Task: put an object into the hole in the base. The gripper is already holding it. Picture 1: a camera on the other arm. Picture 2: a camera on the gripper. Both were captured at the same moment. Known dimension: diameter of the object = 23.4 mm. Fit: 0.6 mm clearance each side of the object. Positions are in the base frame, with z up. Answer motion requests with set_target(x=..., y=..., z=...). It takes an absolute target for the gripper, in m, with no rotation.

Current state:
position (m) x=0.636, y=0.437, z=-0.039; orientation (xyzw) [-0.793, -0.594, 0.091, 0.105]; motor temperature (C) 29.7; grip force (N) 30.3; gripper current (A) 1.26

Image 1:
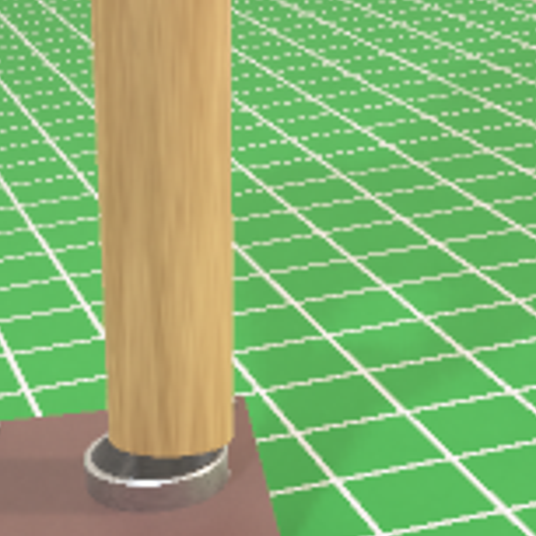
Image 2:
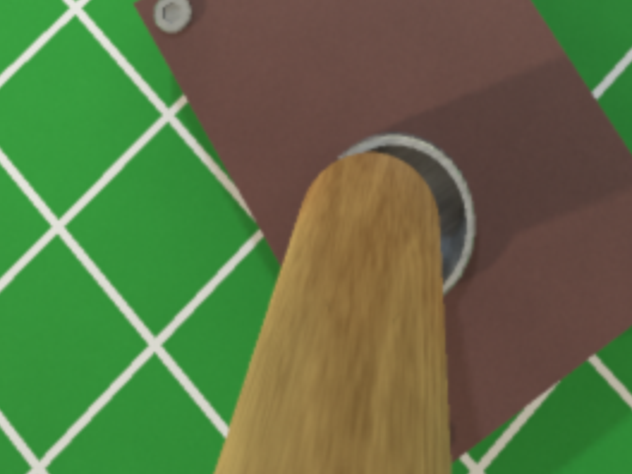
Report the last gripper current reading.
1.26 A
